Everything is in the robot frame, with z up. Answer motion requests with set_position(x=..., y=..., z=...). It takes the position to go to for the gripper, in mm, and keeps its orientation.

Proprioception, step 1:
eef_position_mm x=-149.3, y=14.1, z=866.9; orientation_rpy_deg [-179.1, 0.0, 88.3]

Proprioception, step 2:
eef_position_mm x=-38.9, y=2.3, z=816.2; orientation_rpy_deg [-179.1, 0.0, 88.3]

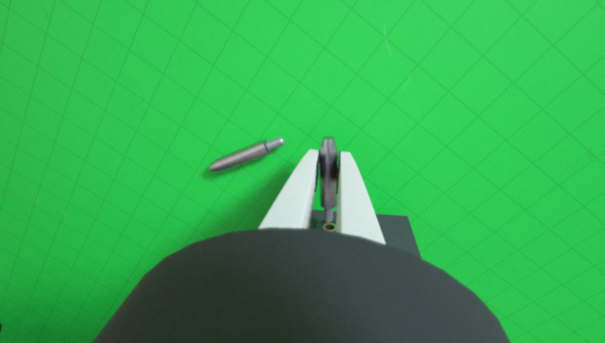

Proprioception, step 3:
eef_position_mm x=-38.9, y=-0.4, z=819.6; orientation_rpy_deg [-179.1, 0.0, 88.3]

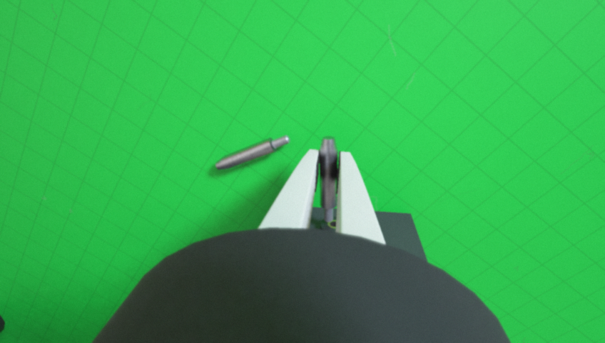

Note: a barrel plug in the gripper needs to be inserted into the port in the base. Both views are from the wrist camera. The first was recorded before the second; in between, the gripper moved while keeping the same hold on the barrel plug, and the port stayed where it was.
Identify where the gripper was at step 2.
x=-38.9, y=2.3, z=816.2
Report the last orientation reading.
[-179.1, 0.0, 88.3]
